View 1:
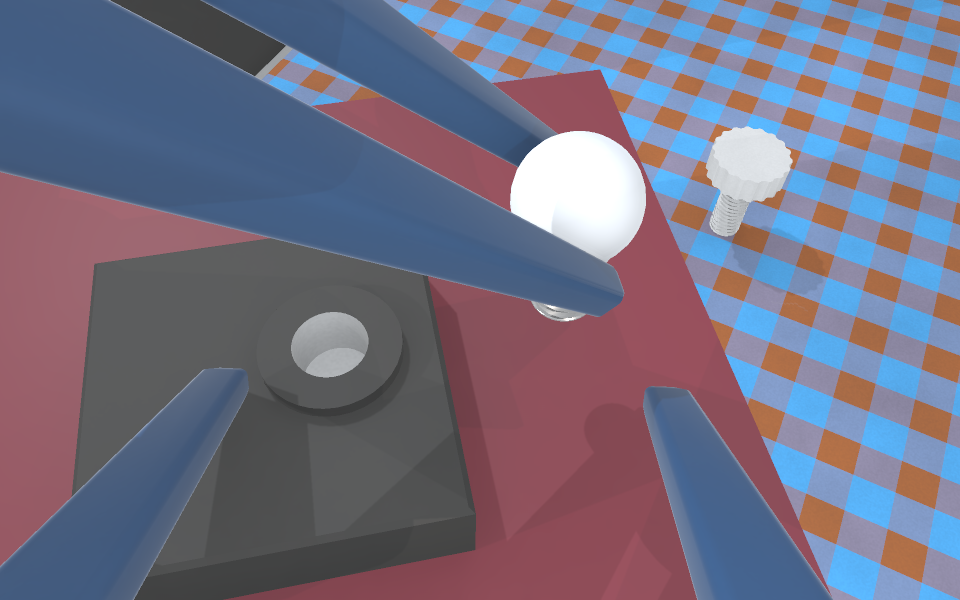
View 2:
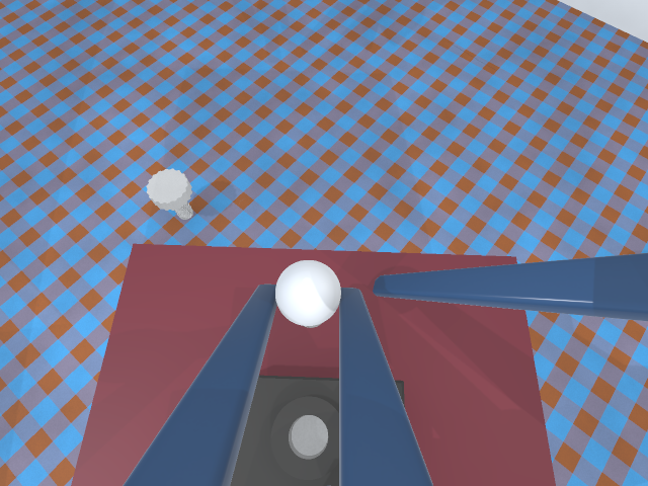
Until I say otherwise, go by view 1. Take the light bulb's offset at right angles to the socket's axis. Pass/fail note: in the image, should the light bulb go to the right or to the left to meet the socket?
To the left
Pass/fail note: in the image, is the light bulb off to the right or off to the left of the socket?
Off to the right
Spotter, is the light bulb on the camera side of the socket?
No
